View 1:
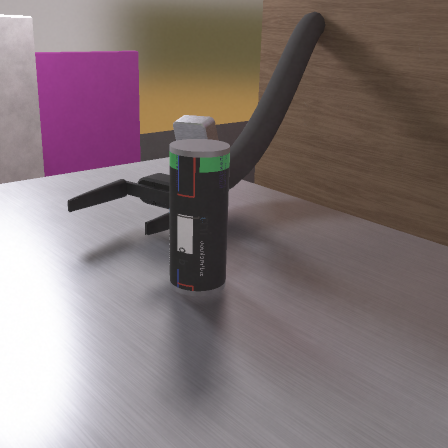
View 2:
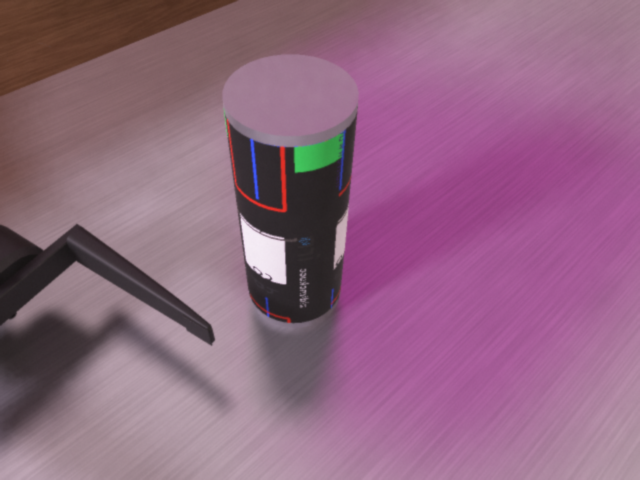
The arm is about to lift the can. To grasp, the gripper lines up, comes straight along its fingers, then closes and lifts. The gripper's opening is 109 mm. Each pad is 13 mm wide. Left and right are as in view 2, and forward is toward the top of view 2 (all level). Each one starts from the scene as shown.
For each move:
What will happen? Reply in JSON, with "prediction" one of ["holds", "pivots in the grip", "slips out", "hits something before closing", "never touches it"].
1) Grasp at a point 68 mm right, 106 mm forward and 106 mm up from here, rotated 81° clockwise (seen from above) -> {"prediction": "never touches it"}
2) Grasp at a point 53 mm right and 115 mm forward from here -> {"prediction": "slips out"}
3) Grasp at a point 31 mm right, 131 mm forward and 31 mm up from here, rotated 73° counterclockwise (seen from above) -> {"prediction": "hits something before closing"}
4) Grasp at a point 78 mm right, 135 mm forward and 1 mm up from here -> {"prediction": "hits something before closing"}
